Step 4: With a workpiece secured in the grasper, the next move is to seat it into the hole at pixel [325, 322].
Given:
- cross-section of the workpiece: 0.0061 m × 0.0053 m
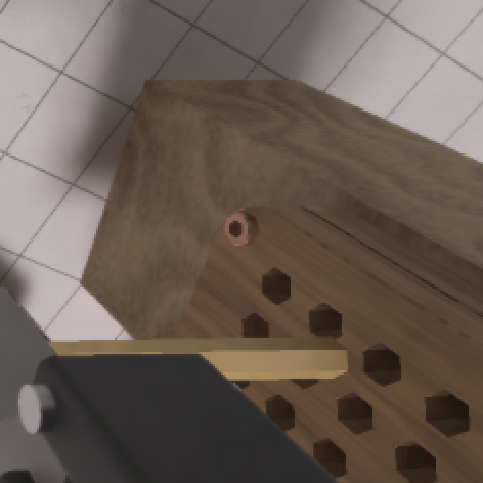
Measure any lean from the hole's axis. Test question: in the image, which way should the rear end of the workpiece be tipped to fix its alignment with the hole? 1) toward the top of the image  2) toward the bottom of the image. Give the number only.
2

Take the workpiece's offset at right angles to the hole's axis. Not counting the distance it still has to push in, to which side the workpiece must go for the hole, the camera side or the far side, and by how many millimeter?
To the far side, 5.2 mm.

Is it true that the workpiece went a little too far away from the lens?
No

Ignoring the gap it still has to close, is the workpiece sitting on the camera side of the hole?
Yes

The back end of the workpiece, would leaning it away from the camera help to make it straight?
No

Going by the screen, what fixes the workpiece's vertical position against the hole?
Bring it higher

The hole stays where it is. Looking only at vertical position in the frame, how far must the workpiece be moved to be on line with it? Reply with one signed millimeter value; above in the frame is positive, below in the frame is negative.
+5.2 mm
